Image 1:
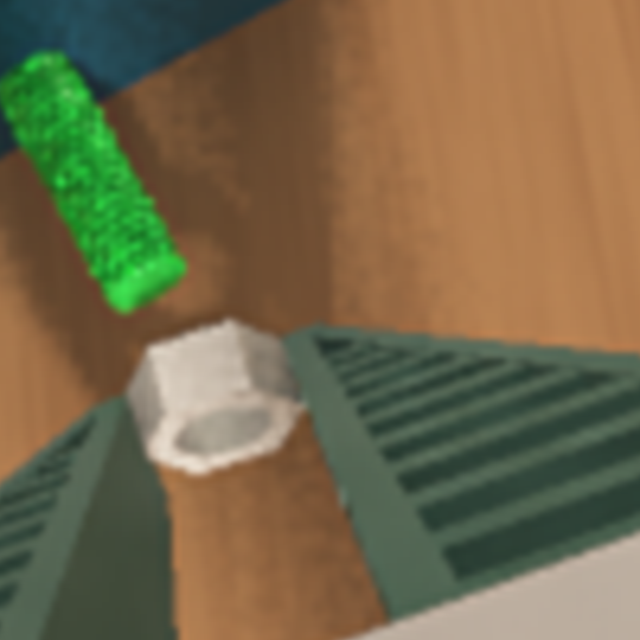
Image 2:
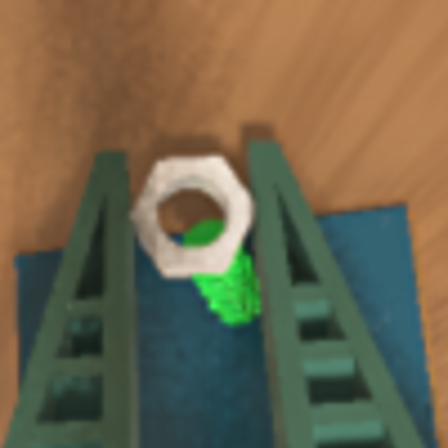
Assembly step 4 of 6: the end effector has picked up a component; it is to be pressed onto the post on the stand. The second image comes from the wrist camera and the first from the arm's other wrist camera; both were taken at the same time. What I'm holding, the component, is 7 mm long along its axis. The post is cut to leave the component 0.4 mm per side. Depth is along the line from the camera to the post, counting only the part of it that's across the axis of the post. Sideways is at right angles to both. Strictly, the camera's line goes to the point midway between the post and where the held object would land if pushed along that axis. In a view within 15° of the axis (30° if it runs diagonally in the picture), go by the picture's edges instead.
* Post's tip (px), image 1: (149, 286)
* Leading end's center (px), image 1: (205, 364)
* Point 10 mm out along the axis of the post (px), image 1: (201, 378)
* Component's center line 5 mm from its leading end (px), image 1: (218, 413)
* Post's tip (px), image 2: (210, 247)
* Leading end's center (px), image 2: (190, 222)
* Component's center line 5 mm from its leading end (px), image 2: (193, 215)
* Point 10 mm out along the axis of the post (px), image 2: (197, 221)
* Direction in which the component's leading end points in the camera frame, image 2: [-0.10, 0.14, 0.99]
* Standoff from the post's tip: 9.0 mm
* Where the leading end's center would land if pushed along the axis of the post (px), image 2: (203, 246)
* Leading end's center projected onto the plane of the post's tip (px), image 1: (158, 282)
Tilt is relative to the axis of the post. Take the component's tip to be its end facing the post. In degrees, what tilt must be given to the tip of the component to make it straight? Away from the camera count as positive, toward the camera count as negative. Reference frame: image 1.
-10°
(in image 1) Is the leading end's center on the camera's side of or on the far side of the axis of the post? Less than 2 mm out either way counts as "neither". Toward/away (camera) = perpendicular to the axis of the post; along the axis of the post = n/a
neither
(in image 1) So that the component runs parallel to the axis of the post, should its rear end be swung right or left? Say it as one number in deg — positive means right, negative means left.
12
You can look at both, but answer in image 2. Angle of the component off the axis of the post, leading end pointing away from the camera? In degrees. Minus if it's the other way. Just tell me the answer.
14
